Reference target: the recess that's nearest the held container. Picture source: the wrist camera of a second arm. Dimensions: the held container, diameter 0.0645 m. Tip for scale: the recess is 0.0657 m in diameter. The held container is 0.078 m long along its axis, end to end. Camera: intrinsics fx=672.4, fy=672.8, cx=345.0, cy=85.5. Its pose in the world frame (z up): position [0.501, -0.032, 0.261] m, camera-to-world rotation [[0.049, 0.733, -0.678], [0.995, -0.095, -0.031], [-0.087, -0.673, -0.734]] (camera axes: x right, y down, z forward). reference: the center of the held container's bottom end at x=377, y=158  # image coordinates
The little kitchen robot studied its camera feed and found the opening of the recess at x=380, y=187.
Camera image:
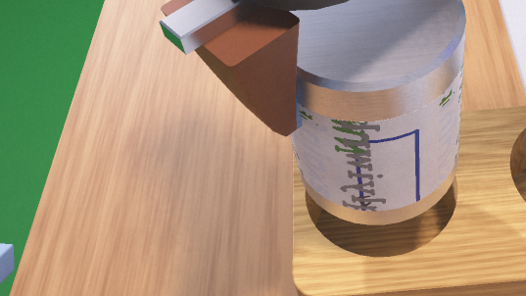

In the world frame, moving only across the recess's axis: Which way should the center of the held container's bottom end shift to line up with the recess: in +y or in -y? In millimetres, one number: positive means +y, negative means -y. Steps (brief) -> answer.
Move right ≈ 0.2 mm, along [0.01, 1.00, 0.00]
Move away from the camera ≈ 0.2 mm, along [-1.00, 0.01, 0.00]
y: 0.2 × 1.0 + 0.2 × 0.01 = 0.2 mm
=> 0.2

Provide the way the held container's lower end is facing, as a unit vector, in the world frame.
[0.00, 0.00, -1.00]

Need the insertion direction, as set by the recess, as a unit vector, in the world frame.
[0.00, 0.00, -1.00]

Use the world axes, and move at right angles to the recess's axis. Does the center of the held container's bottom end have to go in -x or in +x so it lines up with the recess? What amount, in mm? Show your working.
Move right ≈ 0.2 mm, along [0.01, 1.00, 0.00]
Move away from the camera ≈ 0.2 mm, along [-1.00, 0.01, 0.00]
x: 0.2 × 0.01 + 0.2 × -1.0 = -0.2 mm
=> 0.2 mm -x

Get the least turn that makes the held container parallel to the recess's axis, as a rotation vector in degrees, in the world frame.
[0, 0, 0]
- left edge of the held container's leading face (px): x=304, y=164
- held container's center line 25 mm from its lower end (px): x=374, y=119
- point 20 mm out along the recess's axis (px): x=378, y=160
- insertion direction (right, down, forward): [0.09, 0.67, 0.73]
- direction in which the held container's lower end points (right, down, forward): [0.09, 0.67, 0.73]
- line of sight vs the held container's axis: 36°
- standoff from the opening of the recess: 21.9 mm
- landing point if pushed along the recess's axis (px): x=380, y=188
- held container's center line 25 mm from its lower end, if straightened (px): x=374, y=118
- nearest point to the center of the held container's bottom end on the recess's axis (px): x=378, y=157
